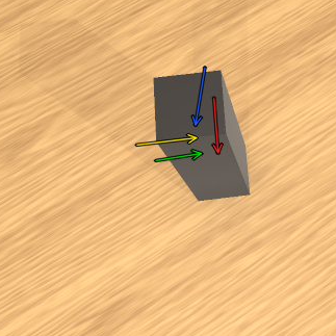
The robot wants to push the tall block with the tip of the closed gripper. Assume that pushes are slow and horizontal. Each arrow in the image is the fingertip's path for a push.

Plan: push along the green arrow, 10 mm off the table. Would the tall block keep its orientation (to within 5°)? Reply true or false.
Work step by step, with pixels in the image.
The push goes from (155, 160) to (201, 153).
In the image, it goes mostly right.
The center of mass is at (208, 144). Projected to the push's height, it's at (220, 168).
The push's line passes above the center of mass.
Pushing right, above the center of mass, turns it clockwise.
Answer: false
